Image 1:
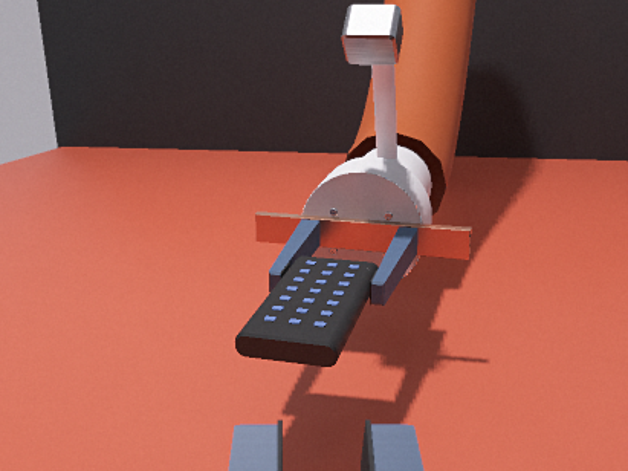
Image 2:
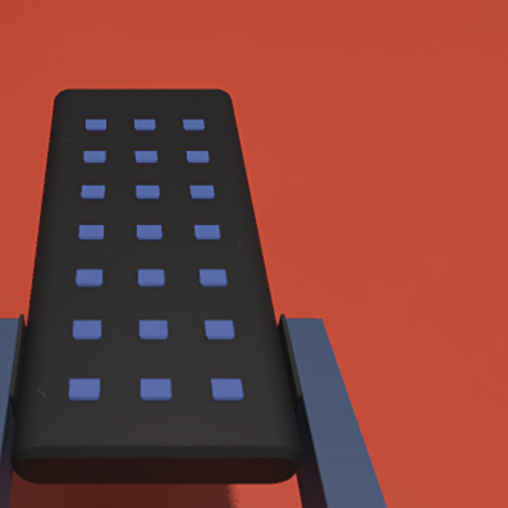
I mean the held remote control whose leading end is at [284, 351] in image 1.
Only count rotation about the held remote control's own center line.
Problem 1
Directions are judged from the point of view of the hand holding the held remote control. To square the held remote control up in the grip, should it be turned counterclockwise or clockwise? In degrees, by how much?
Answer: 0°
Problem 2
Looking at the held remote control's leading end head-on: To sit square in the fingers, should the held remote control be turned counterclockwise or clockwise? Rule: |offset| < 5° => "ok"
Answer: ok
